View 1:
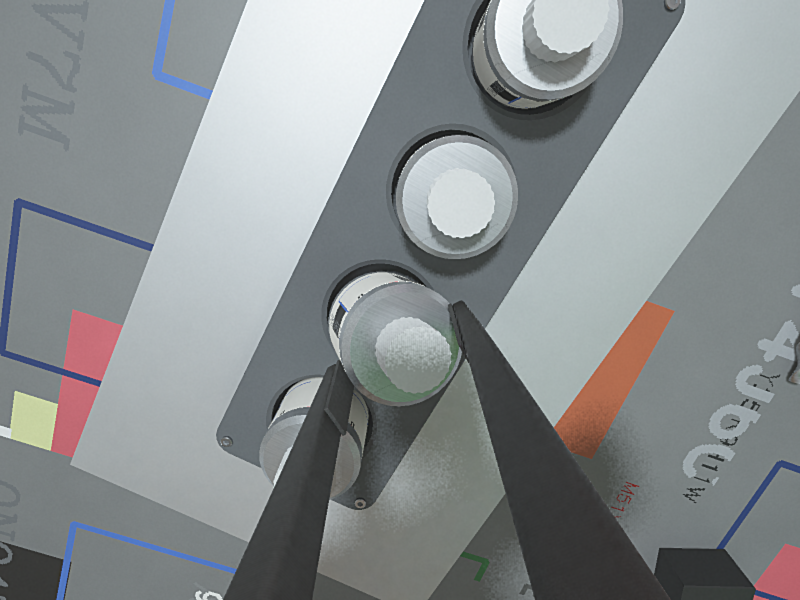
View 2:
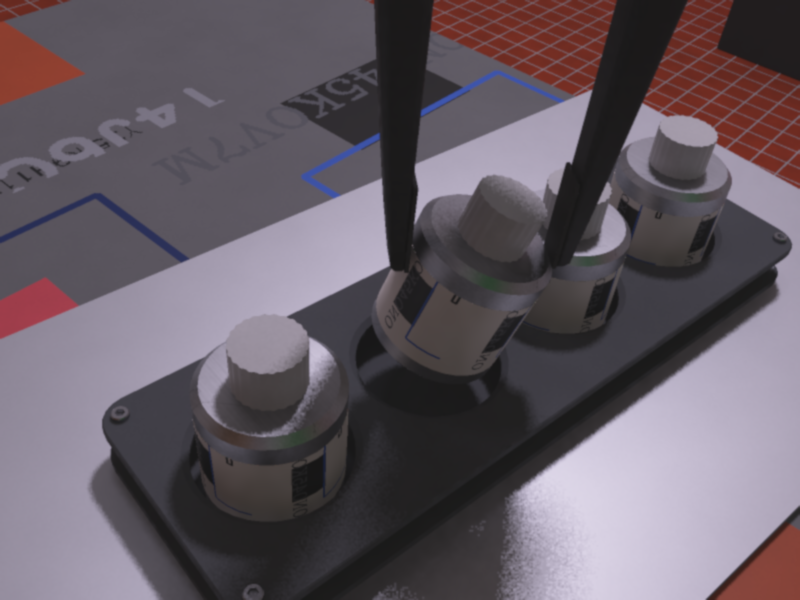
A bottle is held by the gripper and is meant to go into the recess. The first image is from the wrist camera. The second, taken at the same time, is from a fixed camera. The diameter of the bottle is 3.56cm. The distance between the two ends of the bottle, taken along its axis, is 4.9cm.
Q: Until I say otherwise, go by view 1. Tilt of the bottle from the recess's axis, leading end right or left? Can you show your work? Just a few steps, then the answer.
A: Leading end at (378, 321)
30 mm back along its center line: (399, 342)
If it were straight, that would be at (371, 355)
The difference has a component of 25.5 px right
At about 3.42 px/mm, that's 25.5 / 3.42 = 7.5 mm
Its back end leans asin(7.5 / 30) = 14° that way, so its leading end points left
Final answer: Left

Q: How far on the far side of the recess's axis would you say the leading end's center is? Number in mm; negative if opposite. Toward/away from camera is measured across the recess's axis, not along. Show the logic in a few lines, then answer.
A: View 1: leading end at (378, 321), recess at (381, 318)
View 2: leading end at (430, 337), recess at (429, 355)
Let g be the gap along the axis, d the offset away from view 1's camera, and s the offset to the right in view 1
s ≈ -0.8 mm
In view 1 it looks 1.2 mm out along the axis: 0.34 g + 0.94 d + 0.01 s = 1.2
In view 2 it looks 5.0 mm out along the axis: 0.69 g - 0.65 d - 0.32 s = 5.0
Solving: g = 6.0 mm, d = -0.9 mm
Final answer: -0.9

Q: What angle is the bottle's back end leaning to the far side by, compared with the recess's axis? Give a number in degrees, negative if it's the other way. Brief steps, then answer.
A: Leading end at (378, 321)
30 mm back along its center line: (399, 342)
If it were straight, that would be at (371, 355)
The difference has a component of 17.2 px to the near side
At about 3.16 px/mm, that's 17.2 / 3.16 = 5.4 mm
Its back end leans asin(5.4 / 30) = 10° that way, so its leading end points to the far side
Final answer: -10

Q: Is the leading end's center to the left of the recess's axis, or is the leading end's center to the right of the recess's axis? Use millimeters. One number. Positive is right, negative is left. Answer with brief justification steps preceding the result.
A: Leading end at (378, 321), recess at (381, 318)
Gap along the axis ≈ 6.0 mm
Pushed straight in, it lands at (379, 315)
Its miss has a component of 2.2 px left
Scale that way ≈ 2.75 px/mm
Offset = 2.2 / 2.75 = 0.8 mm
Final answer: -0.8
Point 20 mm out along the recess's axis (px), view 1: (377, 338)
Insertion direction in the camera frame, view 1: [0.03, -0.30, 0.95]
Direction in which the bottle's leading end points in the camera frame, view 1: [-0.25, -0.16, 0.95]
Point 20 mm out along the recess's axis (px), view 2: (436, 302)
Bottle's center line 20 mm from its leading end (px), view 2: (461, 285)
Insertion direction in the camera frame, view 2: [-0.07, 0.73, 0.68]
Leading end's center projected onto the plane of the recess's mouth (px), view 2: (428, 352)

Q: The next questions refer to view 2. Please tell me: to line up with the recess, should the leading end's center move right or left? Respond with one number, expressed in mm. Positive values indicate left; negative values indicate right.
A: -0.3

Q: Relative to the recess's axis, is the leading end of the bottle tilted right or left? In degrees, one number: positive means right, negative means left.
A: -18

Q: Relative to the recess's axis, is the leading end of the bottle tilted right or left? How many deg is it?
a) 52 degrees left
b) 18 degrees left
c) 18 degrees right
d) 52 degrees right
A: b
